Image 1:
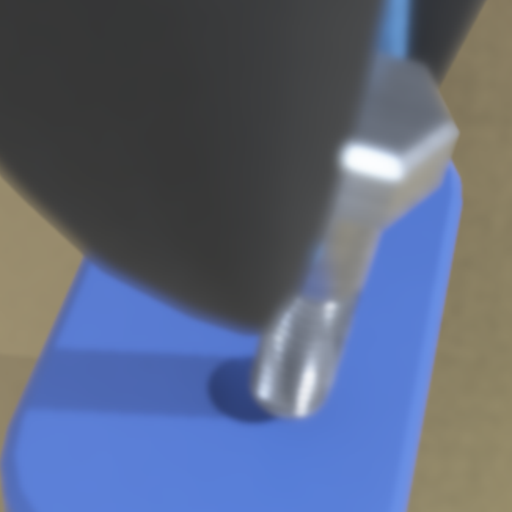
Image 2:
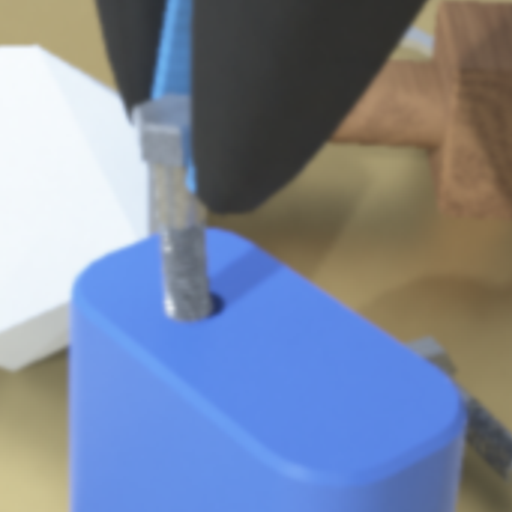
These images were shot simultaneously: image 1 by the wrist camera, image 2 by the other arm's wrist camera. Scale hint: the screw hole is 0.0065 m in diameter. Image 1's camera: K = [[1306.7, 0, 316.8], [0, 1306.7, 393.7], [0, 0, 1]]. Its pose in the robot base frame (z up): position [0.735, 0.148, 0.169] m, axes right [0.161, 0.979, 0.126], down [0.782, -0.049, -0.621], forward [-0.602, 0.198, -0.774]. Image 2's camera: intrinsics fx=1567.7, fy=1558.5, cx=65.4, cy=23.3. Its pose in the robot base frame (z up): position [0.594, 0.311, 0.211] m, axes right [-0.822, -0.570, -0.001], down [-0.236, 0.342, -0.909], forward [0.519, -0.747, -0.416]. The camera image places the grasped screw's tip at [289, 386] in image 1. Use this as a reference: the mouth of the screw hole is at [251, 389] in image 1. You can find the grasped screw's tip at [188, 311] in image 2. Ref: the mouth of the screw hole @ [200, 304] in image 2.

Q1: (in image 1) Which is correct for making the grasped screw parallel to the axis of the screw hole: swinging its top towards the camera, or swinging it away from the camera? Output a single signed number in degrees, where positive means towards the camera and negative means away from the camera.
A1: -4
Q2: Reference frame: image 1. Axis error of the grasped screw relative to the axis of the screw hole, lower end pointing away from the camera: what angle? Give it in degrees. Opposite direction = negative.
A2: +4
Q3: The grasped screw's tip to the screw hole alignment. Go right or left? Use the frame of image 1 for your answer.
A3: left
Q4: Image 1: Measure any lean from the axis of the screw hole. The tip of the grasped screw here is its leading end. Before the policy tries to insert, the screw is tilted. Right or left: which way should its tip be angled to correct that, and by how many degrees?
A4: Right, 3 degrees
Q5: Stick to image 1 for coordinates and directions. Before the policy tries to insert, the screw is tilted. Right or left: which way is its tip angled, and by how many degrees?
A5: Left, 3 degrees
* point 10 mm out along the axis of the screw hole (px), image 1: [263, 297]
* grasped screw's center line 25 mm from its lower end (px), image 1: [355, 147]
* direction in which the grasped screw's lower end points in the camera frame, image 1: [-0.17, 0.55, 0.82]
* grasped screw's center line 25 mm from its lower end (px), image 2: [175, 138]
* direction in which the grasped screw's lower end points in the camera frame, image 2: [0.09, 0.91, 0.39]
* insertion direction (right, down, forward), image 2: [0.00, 0.91, 0.42]
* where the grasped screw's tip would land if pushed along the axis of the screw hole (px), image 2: [188, 313]
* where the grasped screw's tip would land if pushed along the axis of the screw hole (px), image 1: [288, 390]
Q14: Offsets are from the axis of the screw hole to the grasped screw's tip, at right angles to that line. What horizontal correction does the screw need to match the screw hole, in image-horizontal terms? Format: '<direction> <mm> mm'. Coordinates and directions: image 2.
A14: right 1.6 mm
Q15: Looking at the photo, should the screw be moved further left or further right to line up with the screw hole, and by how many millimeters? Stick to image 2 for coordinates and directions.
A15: Further right, 1.6 mm
